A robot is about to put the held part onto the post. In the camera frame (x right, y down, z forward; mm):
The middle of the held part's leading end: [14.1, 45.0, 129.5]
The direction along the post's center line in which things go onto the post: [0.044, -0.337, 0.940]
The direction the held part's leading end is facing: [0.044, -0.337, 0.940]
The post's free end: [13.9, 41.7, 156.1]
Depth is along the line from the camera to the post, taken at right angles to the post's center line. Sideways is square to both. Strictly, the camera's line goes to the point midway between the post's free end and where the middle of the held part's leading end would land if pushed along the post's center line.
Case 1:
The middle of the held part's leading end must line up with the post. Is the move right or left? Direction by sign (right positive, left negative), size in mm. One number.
-2
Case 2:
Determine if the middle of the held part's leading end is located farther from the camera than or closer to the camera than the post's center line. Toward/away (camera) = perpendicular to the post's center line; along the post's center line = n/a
closer
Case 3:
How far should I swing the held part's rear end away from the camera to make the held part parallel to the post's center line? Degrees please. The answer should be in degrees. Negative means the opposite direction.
0
